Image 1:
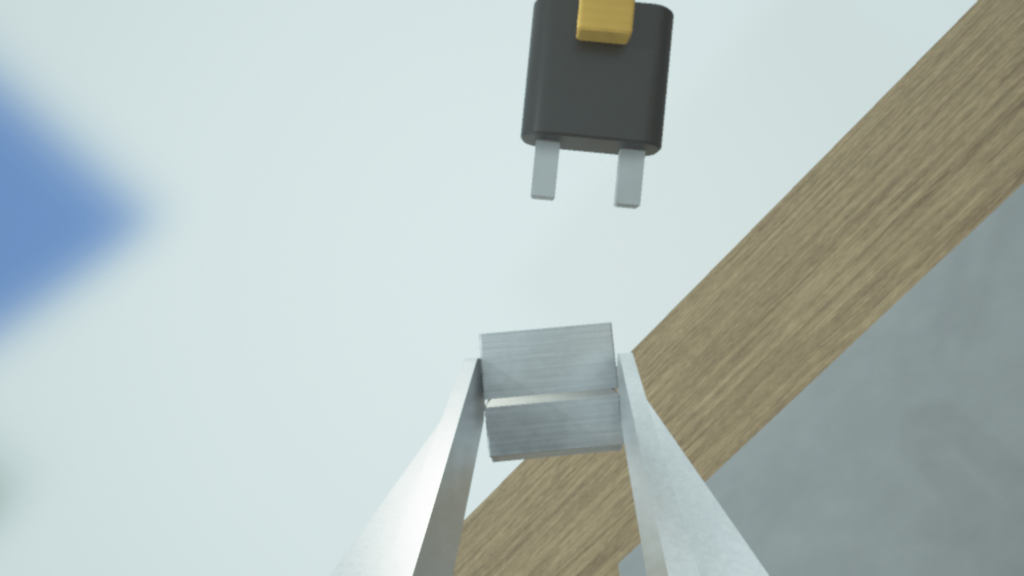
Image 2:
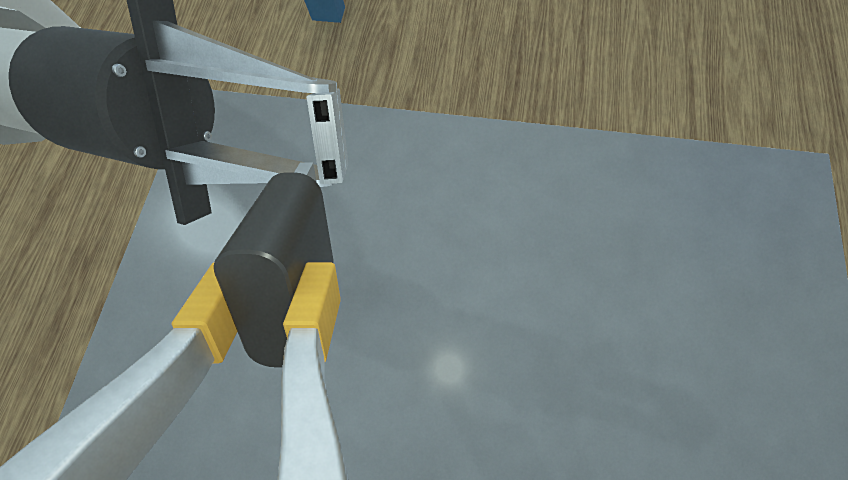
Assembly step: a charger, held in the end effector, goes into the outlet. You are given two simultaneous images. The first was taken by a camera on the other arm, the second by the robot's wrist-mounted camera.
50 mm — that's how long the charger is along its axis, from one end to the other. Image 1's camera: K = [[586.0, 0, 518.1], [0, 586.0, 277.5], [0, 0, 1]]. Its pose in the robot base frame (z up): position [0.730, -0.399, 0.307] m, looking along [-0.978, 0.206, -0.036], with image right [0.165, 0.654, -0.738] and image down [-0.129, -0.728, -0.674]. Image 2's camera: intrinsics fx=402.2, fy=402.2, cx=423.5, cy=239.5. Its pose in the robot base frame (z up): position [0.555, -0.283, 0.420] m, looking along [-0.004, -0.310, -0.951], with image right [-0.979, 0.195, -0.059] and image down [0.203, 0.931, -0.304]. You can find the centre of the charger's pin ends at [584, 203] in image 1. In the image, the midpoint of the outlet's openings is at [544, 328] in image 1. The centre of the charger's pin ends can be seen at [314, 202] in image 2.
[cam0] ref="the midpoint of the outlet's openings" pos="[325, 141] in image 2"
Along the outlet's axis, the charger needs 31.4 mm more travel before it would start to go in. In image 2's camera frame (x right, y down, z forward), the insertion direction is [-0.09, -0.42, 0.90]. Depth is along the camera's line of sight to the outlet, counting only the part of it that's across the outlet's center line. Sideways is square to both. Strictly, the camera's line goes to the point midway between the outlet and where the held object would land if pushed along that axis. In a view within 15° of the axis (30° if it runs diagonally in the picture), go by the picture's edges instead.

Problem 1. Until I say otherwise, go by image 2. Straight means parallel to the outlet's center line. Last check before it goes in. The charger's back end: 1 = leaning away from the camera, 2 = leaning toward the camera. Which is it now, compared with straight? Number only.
1

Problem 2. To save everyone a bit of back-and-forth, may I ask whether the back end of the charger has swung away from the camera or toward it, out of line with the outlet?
Away

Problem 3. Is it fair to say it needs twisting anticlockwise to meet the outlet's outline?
Yes

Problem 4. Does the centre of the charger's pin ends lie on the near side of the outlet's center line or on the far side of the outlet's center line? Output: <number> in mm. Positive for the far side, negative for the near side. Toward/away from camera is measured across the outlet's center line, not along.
12

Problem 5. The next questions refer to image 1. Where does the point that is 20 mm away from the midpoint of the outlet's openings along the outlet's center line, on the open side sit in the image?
[537, 251]

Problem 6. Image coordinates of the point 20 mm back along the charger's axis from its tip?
[591, 127]

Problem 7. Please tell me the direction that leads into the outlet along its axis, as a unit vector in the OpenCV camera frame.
[0.09, 0.99, -0.12]

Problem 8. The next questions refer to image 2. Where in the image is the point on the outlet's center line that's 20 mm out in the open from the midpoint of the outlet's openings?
[317, 152]

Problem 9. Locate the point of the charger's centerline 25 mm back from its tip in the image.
[294, 248]

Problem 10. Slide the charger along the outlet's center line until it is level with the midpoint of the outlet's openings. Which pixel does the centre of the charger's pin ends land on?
[326, 175]

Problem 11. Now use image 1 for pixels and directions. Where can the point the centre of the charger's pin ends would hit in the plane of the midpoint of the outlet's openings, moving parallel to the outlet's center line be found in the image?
[596, 323]

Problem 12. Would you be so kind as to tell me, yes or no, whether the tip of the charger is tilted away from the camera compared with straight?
Yes
